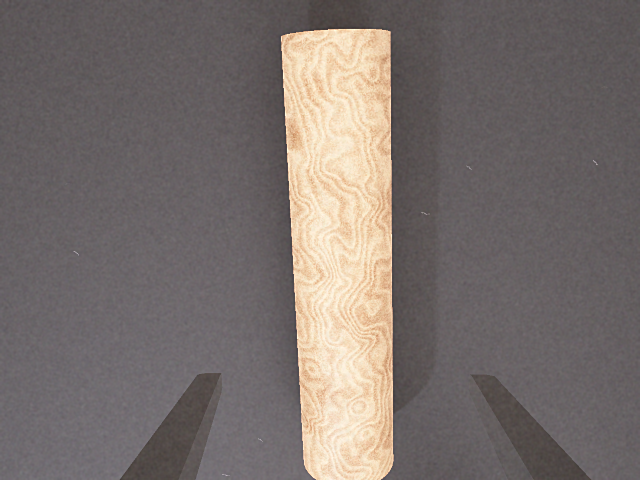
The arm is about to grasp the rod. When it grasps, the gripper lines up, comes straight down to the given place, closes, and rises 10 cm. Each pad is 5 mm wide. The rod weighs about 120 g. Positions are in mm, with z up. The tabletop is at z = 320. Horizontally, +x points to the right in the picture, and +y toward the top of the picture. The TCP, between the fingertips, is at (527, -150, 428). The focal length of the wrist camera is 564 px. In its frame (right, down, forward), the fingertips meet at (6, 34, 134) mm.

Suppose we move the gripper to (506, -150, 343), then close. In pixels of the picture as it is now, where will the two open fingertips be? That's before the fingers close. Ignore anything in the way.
(204, 271) and (357, 272)

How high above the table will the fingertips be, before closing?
23 mm

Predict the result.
A finger hits the rod on the way in.

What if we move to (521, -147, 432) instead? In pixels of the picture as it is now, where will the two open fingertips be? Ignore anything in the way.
(193, 376) and (448, 378)

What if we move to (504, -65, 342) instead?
(187, 35) and (357, 36)

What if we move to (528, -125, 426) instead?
(221, 277) and (477, 278)

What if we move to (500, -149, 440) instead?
(86, 403) and (356, 405)

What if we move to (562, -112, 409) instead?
(366, 208) and (598, 209)

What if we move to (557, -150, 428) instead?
(347, 380) and (594, 382)

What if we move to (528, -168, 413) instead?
(237, 413) and (453, 414)
